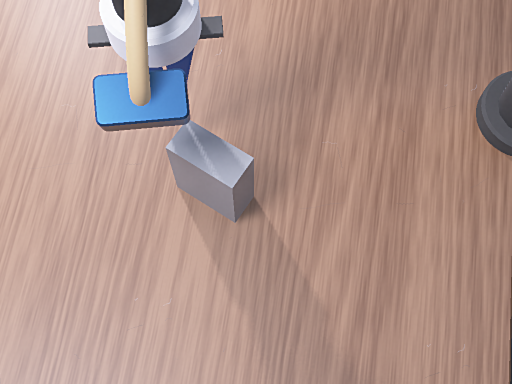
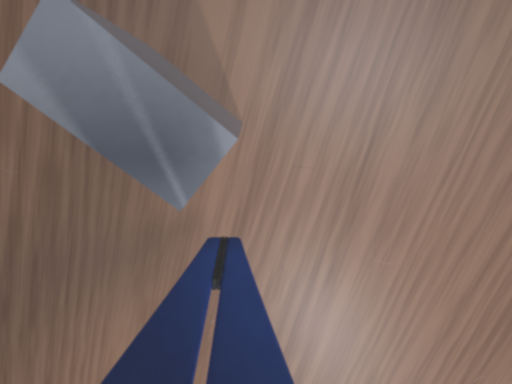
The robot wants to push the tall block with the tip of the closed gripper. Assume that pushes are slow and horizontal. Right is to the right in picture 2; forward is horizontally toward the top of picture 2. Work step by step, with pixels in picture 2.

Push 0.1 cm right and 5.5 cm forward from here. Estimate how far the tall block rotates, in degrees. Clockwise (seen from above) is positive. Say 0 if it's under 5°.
Center of mass: (163, 109)
Path: (224, 240) to (223, 117)
Looking along the push, its line passes 2.9 cm right of the center of mass.
Pushing on the right turns it counterclockwise.
Answer: -21
